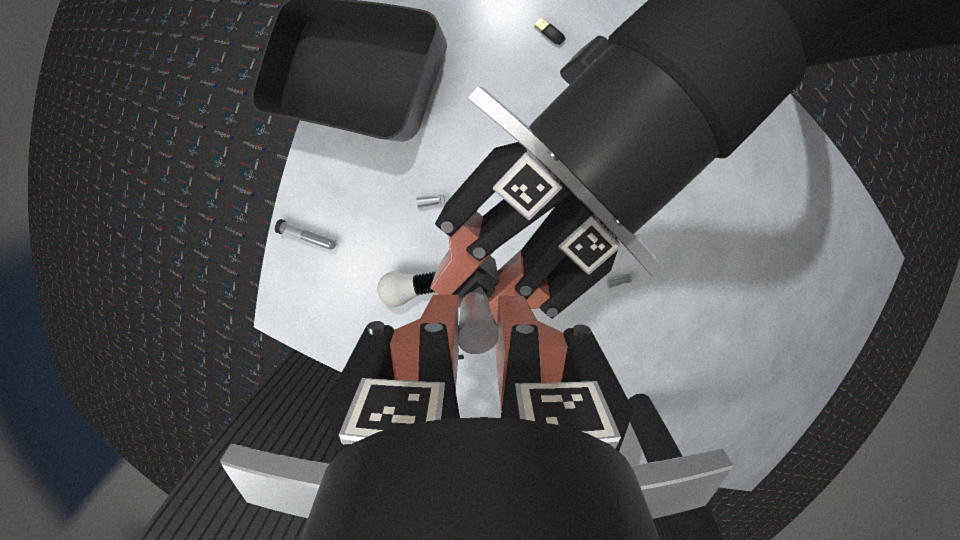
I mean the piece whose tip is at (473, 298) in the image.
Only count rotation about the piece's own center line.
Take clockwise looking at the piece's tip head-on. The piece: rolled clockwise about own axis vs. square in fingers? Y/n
Yes

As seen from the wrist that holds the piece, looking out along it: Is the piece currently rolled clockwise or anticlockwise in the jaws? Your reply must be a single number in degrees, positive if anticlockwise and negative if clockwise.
31

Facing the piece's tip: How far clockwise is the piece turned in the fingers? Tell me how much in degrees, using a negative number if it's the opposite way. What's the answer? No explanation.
31

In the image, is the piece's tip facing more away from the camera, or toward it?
Away

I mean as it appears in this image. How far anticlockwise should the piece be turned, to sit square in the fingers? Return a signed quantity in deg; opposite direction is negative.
-31
